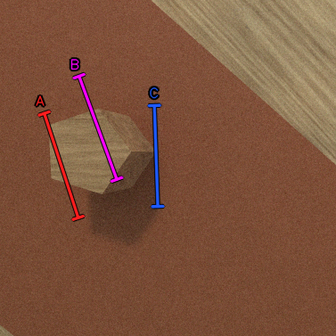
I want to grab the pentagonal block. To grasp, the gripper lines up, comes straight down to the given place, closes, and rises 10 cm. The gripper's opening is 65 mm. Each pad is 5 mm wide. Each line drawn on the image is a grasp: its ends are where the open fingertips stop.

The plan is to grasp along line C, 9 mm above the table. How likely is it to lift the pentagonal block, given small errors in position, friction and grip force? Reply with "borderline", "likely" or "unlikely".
unlikely
